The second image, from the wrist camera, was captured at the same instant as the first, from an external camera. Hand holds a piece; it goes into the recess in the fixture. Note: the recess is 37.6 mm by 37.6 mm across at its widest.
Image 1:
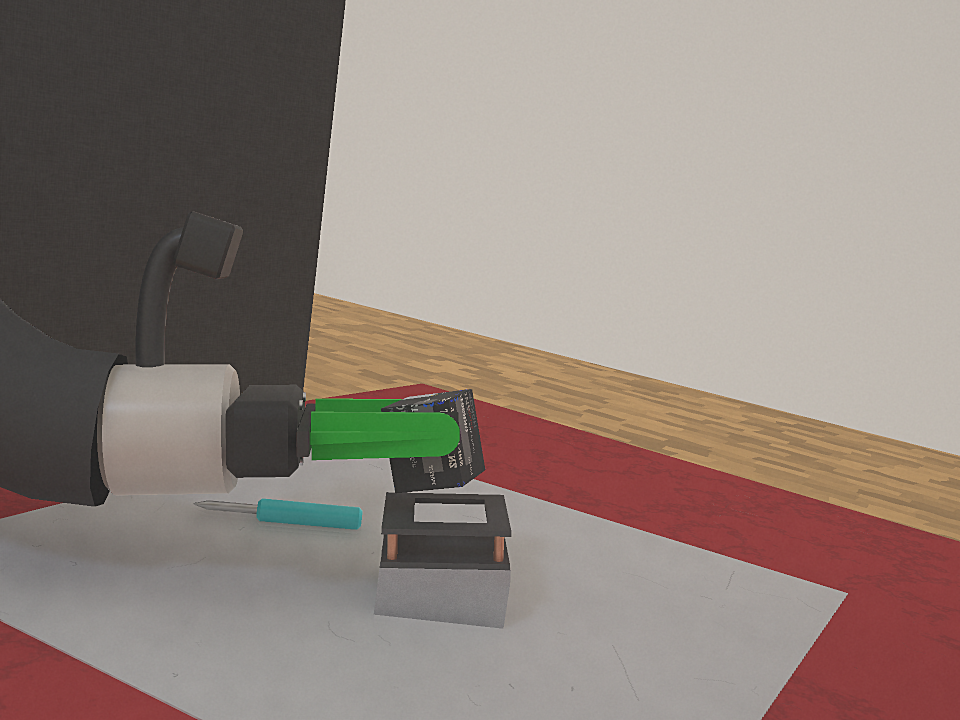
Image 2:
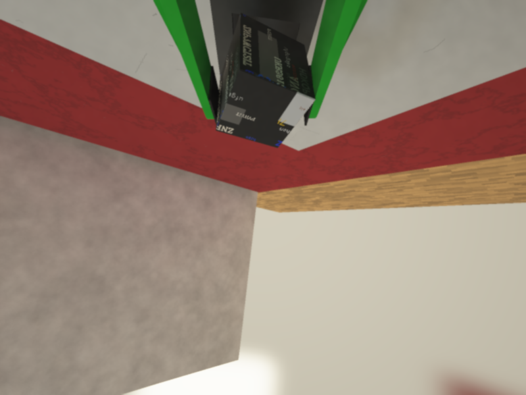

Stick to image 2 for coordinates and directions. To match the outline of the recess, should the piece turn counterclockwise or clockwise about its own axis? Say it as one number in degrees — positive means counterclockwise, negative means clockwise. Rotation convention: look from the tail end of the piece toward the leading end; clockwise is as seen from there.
20
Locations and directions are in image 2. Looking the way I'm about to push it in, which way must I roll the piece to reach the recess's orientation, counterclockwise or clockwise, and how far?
Counterclockwise, 20°.
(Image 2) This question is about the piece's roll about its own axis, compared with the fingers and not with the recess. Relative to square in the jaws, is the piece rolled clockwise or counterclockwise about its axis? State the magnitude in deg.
25° clockwise
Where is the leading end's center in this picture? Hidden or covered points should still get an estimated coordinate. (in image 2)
[259, 61]
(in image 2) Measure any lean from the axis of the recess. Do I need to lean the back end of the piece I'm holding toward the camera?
No.
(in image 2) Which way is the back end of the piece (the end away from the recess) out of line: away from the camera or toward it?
Toward it
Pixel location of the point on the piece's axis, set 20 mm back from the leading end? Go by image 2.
[260, 84]
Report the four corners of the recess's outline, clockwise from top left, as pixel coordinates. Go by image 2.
[231, 12], [300, 23], [288, 77], [234, 69]
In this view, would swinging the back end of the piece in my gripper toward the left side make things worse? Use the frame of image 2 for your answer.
No
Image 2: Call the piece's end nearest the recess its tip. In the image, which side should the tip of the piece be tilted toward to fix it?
Right
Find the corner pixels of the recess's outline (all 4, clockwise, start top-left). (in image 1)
[414, 497], [484, 499], [488, 523], [413, 521]
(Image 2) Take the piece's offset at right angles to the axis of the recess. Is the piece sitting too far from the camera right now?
No
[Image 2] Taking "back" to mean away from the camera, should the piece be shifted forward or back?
back
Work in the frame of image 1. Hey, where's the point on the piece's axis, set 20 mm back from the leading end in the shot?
[435, 444]
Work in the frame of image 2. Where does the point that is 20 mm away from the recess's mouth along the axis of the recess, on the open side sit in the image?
[260, 74]
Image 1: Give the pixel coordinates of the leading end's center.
[441, 481]
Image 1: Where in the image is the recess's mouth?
[450, 510]
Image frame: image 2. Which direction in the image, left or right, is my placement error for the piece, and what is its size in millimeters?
Left, 1.3 mm
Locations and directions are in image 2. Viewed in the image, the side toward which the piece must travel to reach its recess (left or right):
Right
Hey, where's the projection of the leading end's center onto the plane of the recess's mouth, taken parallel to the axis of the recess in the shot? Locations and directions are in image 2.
[262, 41]
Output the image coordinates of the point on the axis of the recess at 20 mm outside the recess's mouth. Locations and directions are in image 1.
[451, 473]
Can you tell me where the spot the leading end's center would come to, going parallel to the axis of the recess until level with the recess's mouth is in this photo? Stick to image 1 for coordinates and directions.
[440, 510]
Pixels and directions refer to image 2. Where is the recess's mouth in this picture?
[263, 49]
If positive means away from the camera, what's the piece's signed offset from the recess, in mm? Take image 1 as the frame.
-1.2 mm
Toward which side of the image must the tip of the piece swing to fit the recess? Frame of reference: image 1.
Left
